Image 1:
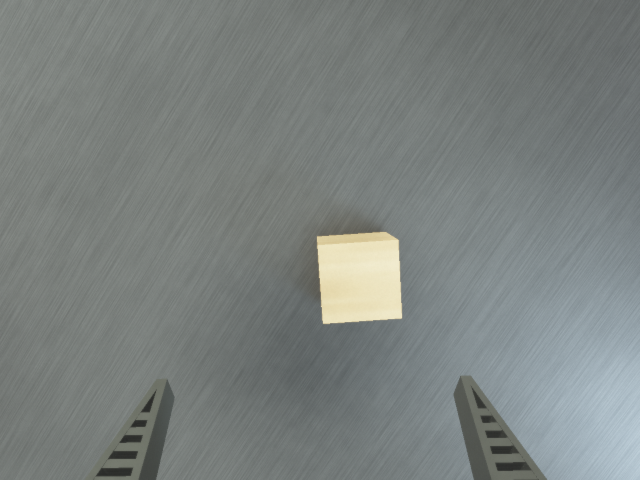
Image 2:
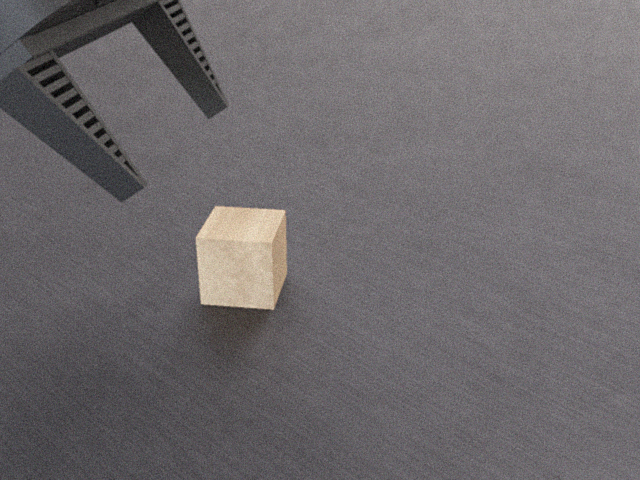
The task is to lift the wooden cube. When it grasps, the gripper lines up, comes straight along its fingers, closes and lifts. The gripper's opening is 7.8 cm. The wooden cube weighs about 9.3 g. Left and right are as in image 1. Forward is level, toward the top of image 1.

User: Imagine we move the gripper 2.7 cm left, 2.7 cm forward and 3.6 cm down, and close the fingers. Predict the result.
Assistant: A finger hits the wooden cube on the way in.
